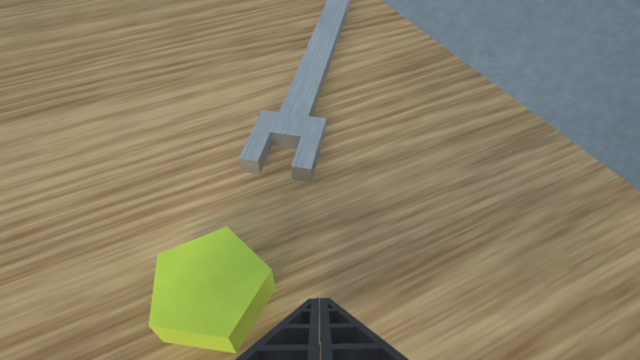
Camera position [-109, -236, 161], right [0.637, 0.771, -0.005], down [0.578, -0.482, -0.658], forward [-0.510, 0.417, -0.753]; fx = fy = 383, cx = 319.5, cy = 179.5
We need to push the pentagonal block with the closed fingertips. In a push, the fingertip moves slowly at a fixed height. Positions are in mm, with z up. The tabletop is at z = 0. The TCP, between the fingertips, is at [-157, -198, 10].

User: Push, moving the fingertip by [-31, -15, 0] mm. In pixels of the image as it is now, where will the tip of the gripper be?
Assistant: [244, 280]

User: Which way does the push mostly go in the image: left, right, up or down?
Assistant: left

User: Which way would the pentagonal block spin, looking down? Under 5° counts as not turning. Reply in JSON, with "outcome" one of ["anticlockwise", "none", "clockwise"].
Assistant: {"outcome": "anticlockwise"}
